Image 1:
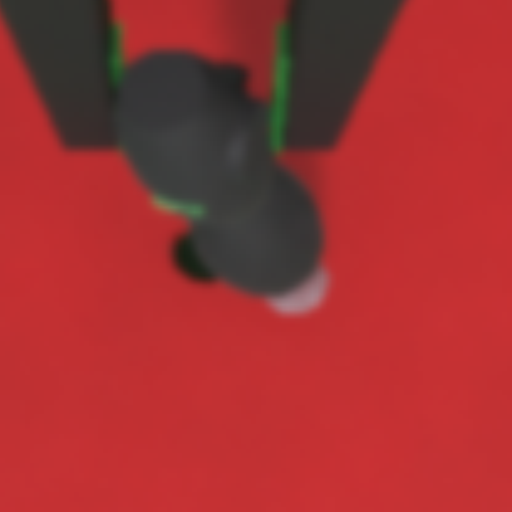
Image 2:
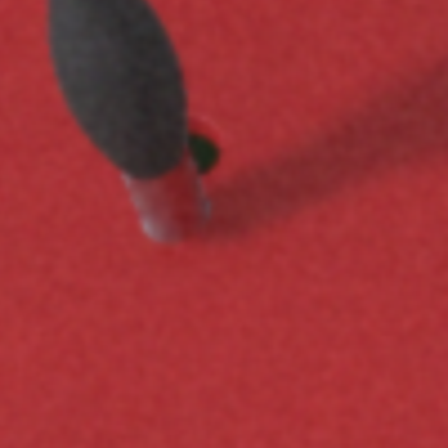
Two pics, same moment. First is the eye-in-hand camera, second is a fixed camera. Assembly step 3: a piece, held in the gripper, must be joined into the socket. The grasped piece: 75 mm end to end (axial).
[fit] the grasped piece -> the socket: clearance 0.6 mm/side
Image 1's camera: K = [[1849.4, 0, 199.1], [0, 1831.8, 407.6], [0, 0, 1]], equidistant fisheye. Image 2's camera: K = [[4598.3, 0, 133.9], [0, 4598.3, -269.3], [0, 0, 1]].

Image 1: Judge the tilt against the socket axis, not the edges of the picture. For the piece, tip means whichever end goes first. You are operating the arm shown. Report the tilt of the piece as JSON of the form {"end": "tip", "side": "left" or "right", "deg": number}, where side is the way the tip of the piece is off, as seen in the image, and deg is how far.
{"end": "tip", "side": "right", "deg": 11}

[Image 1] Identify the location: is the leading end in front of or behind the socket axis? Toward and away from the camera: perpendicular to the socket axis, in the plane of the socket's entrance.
in front

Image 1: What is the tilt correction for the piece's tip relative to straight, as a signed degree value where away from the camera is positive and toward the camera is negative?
-9°

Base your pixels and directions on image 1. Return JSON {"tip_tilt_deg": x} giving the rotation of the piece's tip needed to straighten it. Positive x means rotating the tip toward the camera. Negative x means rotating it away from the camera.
{"tip_tilt_deg": 9}
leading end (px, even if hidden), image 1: [294, 281]
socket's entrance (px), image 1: [207, 248]
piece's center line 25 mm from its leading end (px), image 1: [260, 231]
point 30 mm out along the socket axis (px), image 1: [208, 145]
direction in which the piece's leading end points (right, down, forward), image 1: [0.20, 0.16, 0.97]
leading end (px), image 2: [178, 218]
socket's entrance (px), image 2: [184, 147]
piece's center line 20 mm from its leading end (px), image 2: [133, 107]
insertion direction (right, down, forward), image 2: [0.05, 0.64, 0.76]
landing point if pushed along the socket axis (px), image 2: [179, 230]
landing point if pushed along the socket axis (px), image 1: [293, 289]
